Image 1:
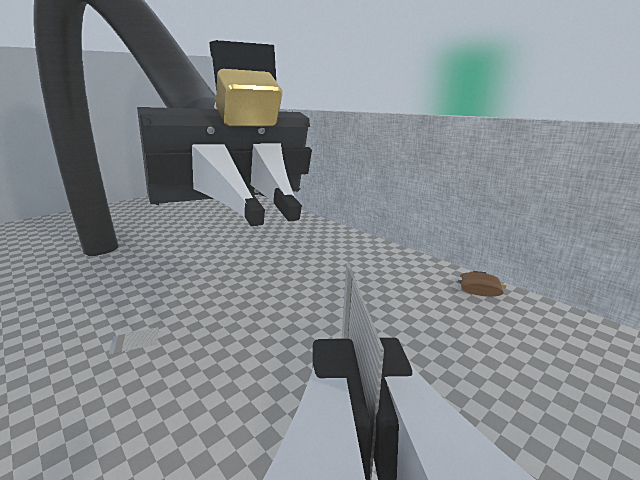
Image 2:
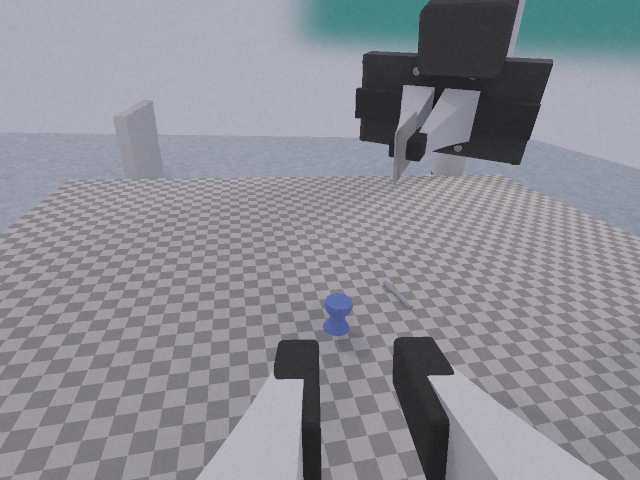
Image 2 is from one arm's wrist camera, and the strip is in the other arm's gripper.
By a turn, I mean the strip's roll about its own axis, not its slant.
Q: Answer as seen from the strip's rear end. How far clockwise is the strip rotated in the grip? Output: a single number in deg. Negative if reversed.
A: 4
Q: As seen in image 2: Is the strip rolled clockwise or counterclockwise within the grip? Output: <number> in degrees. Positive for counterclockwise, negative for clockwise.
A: 4
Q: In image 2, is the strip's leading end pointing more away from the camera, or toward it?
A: Toward
